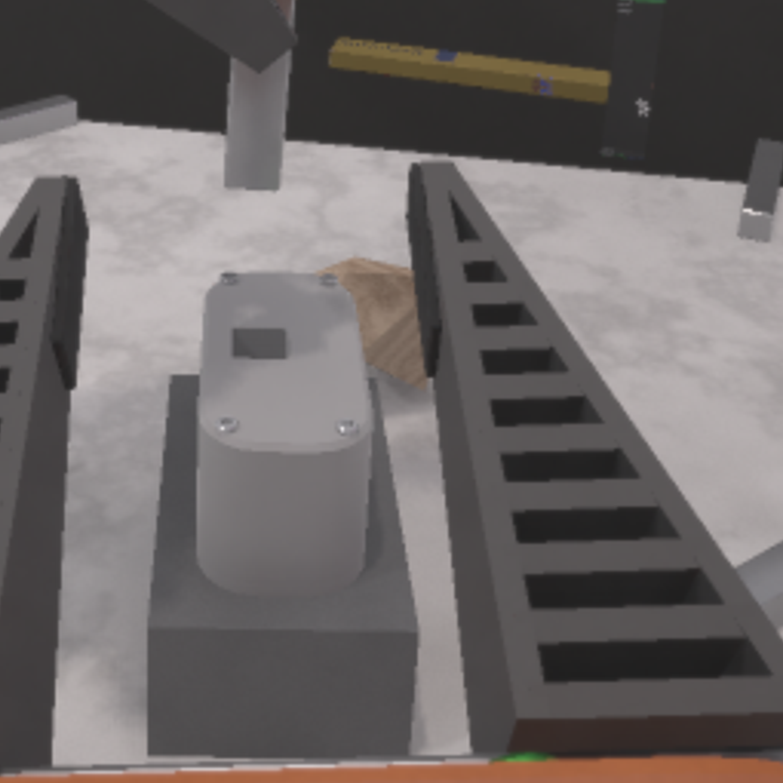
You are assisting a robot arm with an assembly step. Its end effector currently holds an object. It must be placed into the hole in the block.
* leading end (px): [251, 179]
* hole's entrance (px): [259, 342]
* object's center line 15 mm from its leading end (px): [256, 107]
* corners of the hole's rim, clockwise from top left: [231, 326], [287, 327], [289, 358], [230, 357]
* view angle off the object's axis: 66°
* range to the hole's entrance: 27.7 cm
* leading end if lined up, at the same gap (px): [264, 172]
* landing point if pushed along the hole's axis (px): [247, 351]

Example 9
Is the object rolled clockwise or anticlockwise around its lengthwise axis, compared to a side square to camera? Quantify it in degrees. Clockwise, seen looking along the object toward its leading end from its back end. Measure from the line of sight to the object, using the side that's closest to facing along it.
2° anticlockwise

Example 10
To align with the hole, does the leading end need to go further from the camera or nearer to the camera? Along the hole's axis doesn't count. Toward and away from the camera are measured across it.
further

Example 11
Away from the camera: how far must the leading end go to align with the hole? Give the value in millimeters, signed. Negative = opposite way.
3.6

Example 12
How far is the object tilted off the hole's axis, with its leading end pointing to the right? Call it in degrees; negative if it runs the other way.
-2

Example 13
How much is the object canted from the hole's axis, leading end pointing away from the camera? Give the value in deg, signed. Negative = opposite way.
-1

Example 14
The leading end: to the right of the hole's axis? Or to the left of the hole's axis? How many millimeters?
2.6 mm left

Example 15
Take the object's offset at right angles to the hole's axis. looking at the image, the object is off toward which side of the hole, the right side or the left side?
the left side
